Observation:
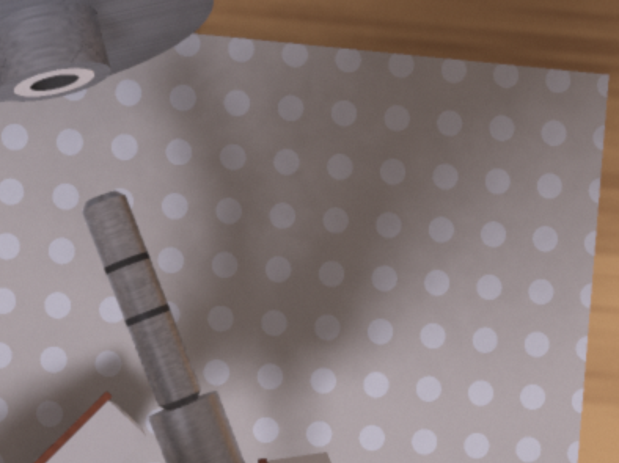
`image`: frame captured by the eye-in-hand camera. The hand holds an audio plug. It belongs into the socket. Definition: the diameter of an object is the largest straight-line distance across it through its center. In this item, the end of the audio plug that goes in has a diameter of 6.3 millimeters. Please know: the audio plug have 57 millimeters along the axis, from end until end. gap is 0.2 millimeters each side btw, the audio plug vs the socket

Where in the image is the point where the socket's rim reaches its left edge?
(29, 87)
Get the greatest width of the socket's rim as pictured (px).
50
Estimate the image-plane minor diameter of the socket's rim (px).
14
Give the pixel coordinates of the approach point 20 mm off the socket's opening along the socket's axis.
(91, 227)
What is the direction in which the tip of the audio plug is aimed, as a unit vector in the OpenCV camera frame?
[-0.36, -0.93, -0.10]
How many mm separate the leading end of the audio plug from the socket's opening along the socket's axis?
16.5 mm
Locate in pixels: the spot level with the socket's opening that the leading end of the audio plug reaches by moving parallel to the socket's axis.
(70, 76)
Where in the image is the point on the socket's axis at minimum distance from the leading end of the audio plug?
(84, 201)
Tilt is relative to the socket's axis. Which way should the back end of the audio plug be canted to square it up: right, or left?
It should be canted left.
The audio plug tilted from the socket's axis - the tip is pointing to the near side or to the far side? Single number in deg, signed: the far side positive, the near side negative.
-3.0
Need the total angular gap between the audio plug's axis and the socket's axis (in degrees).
8.0
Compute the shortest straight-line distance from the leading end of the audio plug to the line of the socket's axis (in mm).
2.5
